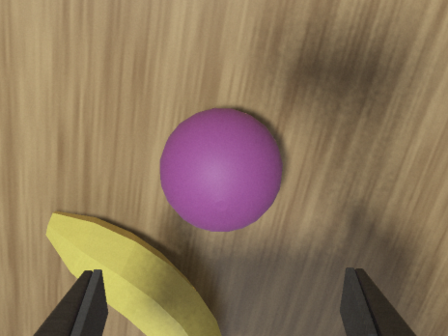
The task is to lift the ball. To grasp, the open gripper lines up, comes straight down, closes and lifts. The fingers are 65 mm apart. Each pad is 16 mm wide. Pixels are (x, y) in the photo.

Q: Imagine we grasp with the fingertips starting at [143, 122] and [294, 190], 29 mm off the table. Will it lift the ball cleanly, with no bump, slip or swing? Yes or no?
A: Yes
